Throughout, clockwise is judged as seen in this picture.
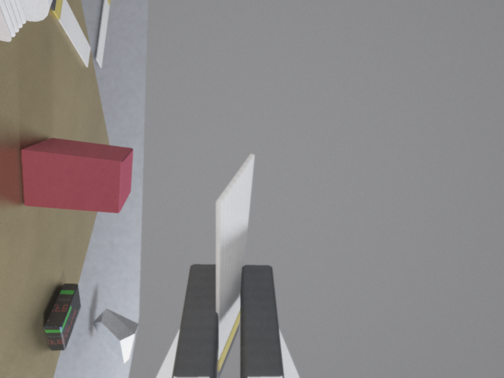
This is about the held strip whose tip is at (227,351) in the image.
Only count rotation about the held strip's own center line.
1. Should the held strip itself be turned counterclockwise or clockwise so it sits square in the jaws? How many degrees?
22 degrees counterclockwise
